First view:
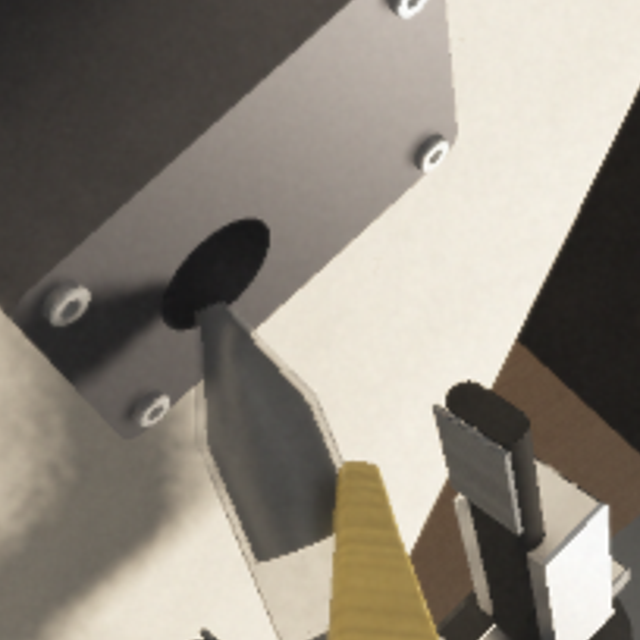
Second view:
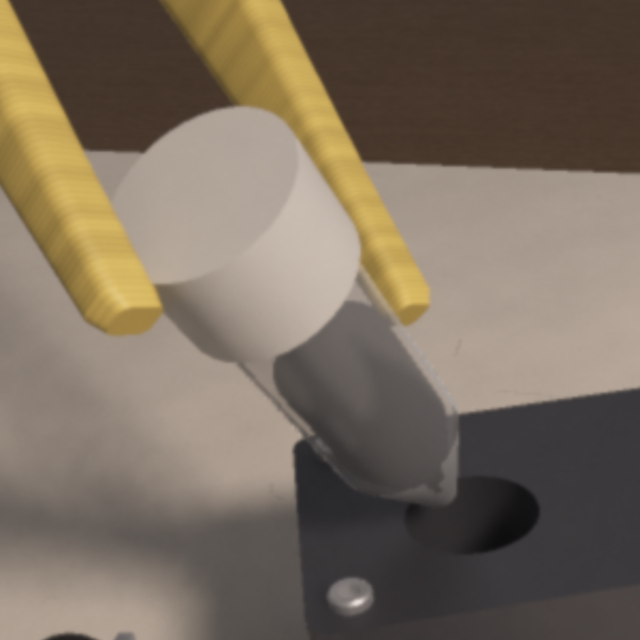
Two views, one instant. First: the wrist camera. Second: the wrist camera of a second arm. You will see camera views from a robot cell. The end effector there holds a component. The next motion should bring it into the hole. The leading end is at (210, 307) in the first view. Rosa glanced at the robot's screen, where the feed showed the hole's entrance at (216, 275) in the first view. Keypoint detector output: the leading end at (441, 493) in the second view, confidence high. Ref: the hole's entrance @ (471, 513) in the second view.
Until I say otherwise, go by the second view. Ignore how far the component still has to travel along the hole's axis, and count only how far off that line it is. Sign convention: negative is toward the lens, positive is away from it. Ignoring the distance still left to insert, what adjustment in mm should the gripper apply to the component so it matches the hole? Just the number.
-0.7

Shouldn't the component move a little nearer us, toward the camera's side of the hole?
Yes

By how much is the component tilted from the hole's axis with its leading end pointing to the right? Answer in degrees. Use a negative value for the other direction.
18

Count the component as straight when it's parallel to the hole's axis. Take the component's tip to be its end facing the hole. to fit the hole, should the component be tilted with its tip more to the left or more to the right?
left

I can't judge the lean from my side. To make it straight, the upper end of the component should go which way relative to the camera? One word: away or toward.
away

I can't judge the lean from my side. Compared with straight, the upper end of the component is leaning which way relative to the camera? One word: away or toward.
toward
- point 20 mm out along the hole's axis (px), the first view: (326, 384)
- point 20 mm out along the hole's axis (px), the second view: (457, 372)
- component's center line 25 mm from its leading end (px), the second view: (353, 383)
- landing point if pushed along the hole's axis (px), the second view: (444, 513)
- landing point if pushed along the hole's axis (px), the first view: (194, 290)

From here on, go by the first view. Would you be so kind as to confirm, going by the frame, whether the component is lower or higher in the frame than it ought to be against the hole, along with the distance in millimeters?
Lower, 3.2 mm
